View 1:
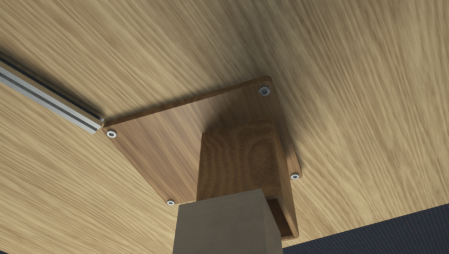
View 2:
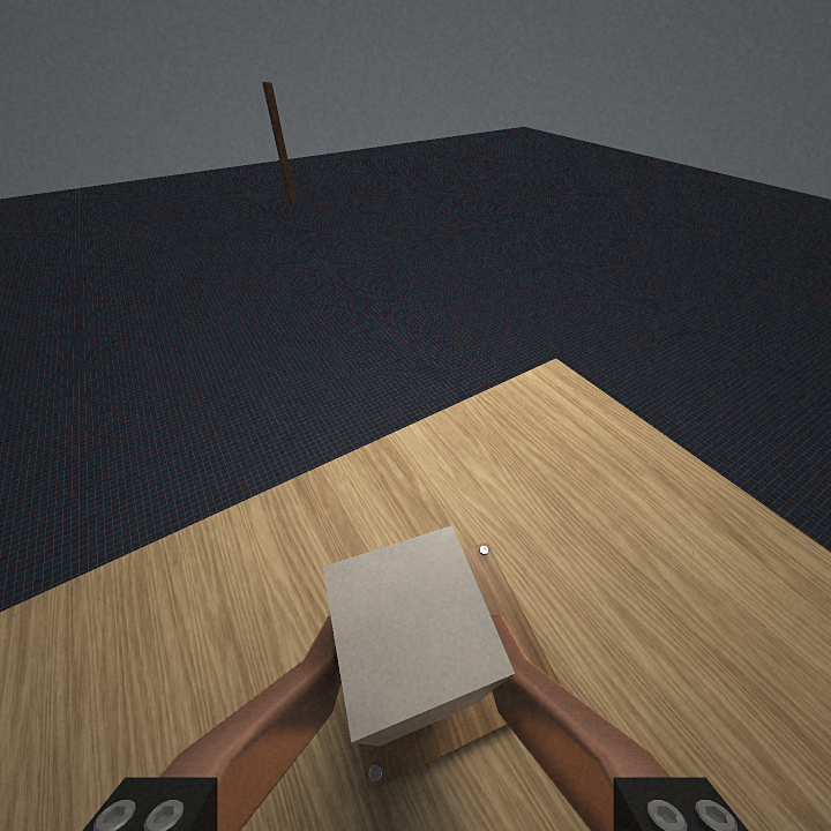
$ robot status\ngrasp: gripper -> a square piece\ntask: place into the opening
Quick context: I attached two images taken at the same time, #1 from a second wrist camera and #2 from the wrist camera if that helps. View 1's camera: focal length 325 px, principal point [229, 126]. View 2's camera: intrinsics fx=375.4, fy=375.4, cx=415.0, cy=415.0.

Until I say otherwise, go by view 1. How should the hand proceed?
Shift the square piece 8.9 mm right and 16.9 mm to the far side. Then guide it straight in.
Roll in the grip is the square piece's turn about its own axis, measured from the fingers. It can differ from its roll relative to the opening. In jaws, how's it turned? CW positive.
-18.3°
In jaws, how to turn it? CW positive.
+18.3°
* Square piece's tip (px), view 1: [232, 219]
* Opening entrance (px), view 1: [249, 226]
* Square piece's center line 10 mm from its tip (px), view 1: [232, 238]
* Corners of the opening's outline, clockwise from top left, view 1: [200, 214], [276, 199], [293, 236], [227, 248]
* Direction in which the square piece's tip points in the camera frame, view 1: [0.00, -0.67, 0.75]
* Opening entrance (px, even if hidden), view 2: [392, 629]
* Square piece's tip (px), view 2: [412, 668]
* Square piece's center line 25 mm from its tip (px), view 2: [412, 657]
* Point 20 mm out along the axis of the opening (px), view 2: [390, 616]
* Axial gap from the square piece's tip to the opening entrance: 5.8 mm
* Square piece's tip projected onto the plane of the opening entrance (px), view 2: [412, 670]
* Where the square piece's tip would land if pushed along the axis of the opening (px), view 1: [232, 209]
